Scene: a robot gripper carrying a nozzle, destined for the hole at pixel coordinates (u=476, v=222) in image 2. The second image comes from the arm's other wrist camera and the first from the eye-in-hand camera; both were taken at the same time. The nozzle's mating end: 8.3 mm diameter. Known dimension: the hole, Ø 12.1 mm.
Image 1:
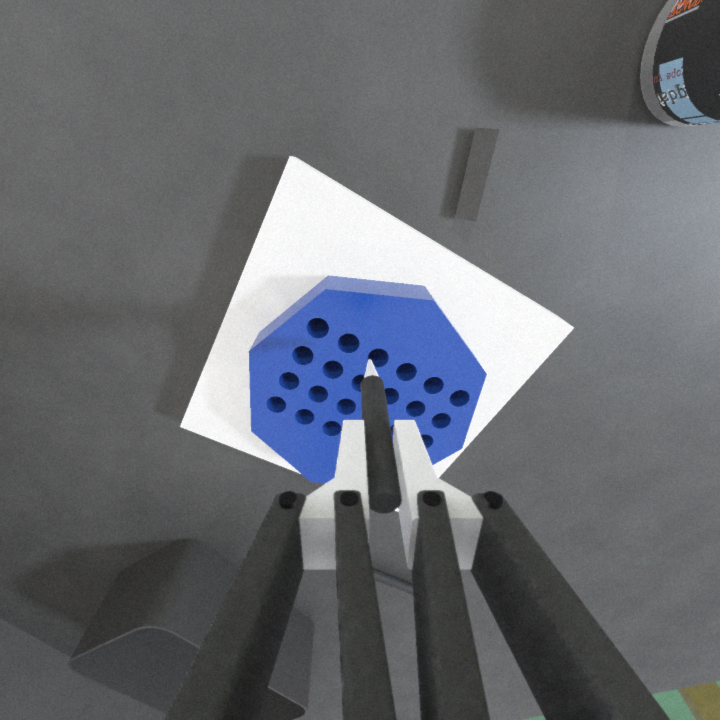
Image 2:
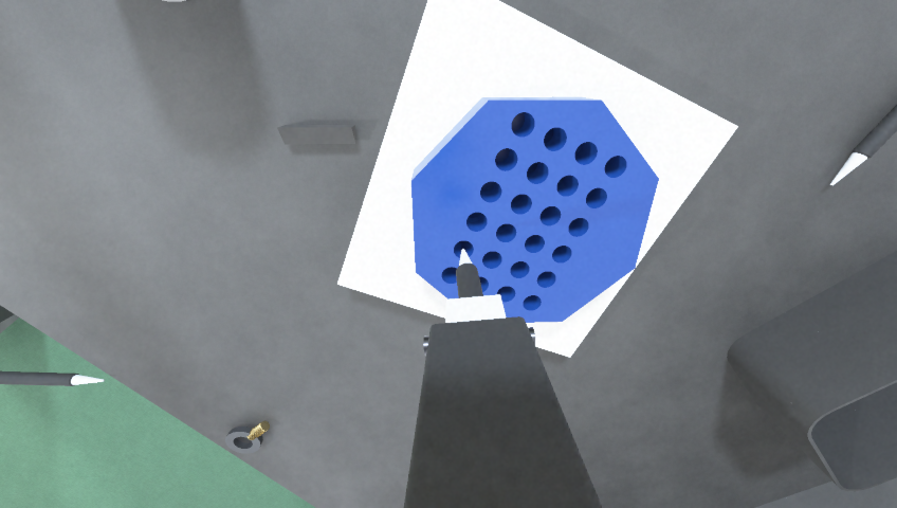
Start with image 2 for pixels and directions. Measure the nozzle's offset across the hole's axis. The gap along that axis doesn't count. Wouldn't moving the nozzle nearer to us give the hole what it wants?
Yes

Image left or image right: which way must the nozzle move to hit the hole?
Image right
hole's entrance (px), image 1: x=378, y=358
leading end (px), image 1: x=369, y=360
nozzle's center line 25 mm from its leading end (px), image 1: x=372, y=386
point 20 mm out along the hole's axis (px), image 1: x=380, y=375
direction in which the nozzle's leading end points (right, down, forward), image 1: [0.00, -0.48, 0.88]
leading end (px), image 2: x=463, y=250
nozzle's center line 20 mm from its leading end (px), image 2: x=466, y=268
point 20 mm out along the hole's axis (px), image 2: x=480, y=236
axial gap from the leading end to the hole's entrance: 2.24 cm
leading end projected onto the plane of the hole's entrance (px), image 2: x=460, y=233
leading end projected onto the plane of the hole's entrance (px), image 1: x=367, y=341

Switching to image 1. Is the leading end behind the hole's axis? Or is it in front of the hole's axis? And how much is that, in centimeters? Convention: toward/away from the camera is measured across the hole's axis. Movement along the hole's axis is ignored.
1.08 cm in front

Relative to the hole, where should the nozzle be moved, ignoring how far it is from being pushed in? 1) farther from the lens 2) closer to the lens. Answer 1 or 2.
1

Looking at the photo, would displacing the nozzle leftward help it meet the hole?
No

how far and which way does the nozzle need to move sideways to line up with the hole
4.6 mm right
